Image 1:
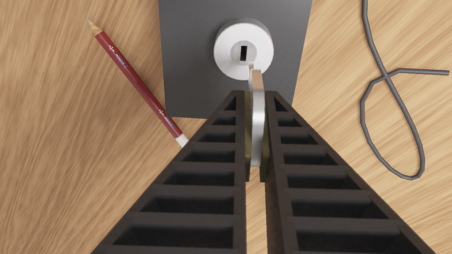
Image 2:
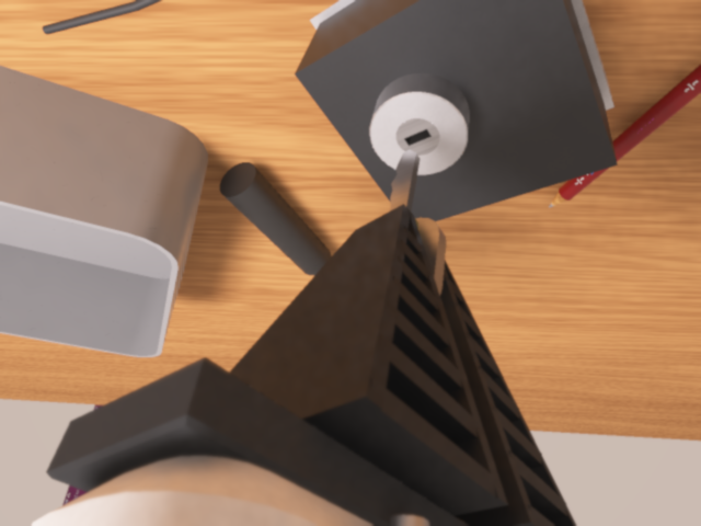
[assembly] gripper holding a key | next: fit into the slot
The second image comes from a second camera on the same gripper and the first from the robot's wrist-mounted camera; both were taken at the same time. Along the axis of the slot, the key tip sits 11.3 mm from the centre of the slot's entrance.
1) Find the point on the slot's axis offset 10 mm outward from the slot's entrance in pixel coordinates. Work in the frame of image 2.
(413, 159)

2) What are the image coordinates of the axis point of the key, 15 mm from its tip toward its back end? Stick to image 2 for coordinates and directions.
(401, 190)

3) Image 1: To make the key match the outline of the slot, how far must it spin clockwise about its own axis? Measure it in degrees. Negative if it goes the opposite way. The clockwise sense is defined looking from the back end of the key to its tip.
+2.8

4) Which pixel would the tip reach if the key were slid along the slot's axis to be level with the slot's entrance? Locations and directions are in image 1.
(249, 54)

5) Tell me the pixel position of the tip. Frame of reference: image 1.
(250, 63)

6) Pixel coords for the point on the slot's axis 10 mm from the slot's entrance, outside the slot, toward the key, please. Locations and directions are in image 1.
(243, 61)

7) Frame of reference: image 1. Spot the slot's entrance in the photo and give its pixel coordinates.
(243, 53)

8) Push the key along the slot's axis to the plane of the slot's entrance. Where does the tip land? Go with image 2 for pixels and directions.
(413, 129)

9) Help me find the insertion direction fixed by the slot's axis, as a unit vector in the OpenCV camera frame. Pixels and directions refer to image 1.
[0.03, -0.56, 0.83]

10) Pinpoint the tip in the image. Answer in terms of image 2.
(408, 153)

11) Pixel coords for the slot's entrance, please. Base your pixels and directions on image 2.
(417, 137)

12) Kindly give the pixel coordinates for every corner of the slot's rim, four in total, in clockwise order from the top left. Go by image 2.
(403, 138), (426, 128), (431, 136), (408, 145)
